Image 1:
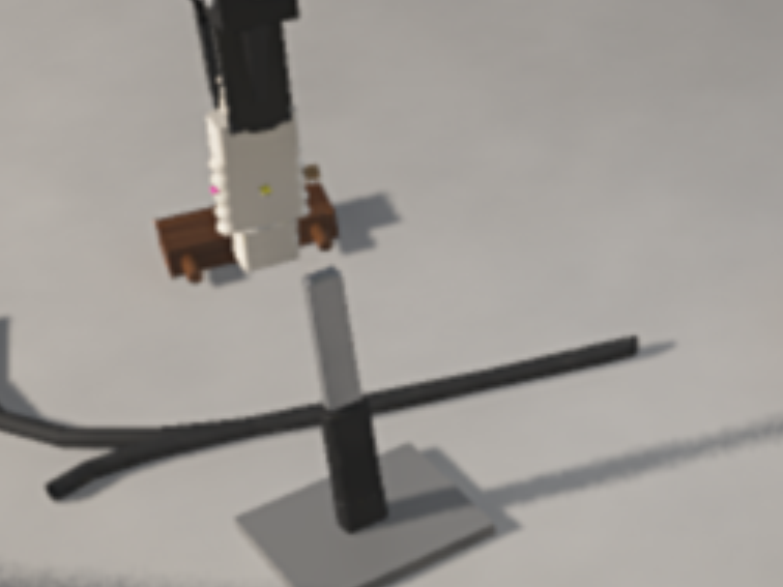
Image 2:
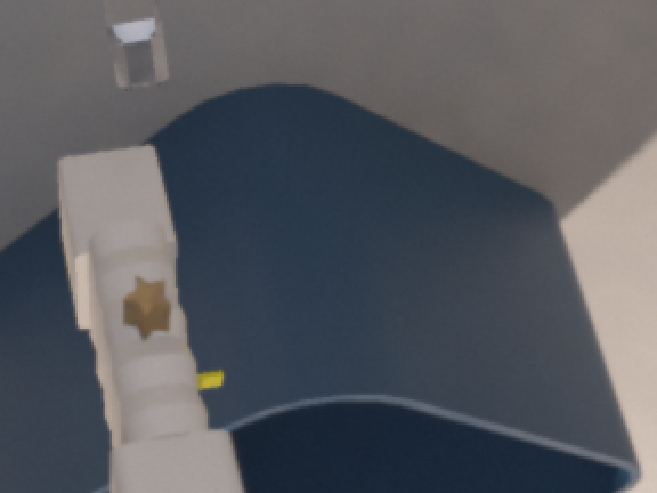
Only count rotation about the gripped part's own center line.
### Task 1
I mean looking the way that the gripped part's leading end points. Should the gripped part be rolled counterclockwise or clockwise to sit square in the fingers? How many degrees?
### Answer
0°
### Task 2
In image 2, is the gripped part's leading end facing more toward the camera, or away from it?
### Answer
Away
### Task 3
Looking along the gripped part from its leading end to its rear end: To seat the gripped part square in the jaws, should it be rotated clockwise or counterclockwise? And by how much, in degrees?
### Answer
0°
